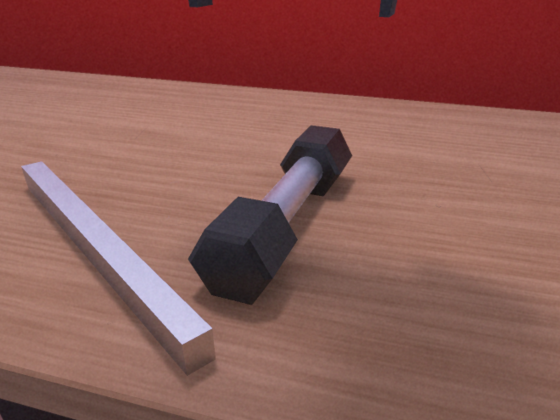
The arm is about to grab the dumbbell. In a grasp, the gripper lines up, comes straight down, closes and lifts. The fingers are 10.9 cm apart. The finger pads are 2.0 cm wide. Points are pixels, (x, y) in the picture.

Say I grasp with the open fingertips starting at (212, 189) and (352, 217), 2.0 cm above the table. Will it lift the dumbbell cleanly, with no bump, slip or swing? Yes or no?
Yes
